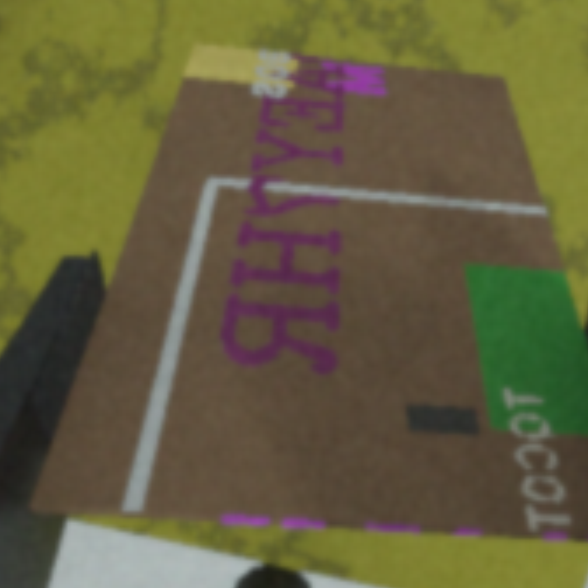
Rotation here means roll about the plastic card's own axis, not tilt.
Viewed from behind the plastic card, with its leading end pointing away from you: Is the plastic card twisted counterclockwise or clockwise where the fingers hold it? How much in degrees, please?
5.8° clockwise
